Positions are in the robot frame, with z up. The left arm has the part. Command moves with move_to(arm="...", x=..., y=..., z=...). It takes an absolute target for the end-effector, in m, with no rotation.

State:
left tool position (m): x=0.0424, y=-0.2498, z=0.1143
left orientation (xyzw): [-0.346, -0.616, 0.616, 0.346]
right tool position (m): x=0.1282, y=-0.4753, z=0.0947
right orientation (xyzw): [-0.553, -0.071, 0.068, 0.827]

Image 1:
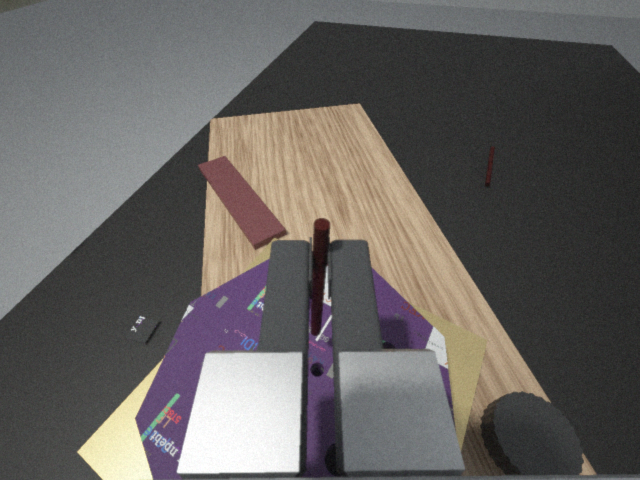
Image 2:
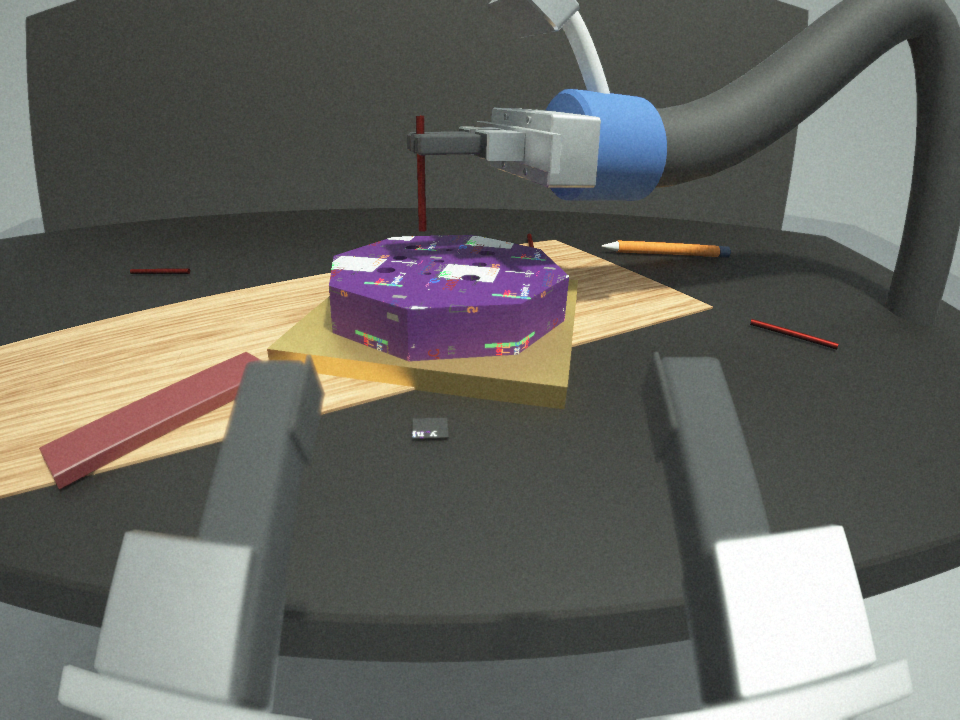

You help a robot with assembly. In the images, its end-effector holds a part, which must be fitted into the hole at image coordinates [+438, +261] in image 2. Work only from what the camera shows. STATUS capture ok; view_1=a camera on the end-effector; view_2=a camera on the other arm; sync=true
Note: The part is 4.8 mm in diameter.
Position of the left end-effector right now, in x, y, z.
x=0.0424, y=-0.2498, z=0.1143
